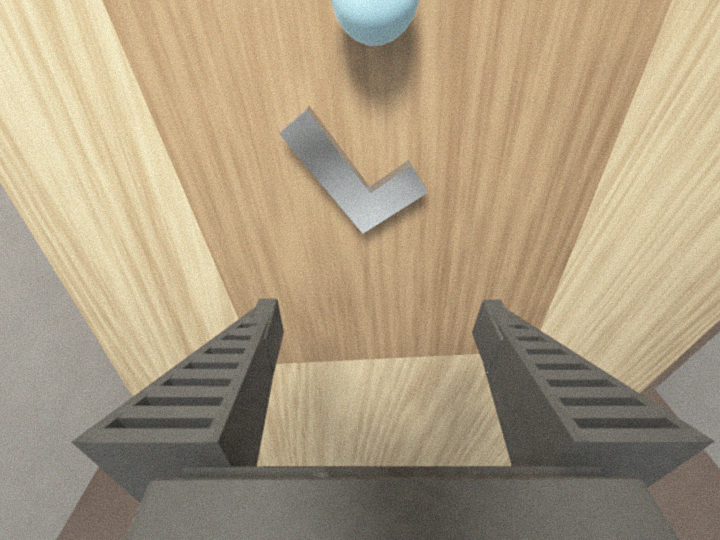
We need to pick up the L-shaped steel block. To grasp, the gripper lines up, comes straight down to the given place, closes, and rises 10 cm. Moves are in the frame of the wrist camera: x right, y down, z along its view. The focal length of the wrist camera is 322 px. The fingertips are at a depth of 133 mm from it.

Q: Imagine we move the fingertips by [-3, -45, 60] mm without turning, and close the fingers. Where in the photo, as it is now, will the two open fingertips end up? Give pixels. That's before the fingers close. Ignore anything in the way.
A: [300, 226] and [435, 227]

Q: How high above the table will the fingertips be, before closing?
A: 13 mm

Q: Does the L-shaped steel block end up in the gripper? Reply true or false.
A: false

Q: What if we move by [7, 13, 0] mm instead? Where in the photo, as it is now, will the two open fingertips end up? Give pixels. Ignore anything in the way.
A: [297, 347] and [492, 347]

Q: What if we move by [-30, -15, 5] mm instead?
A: [214, 280] and [402, 281]
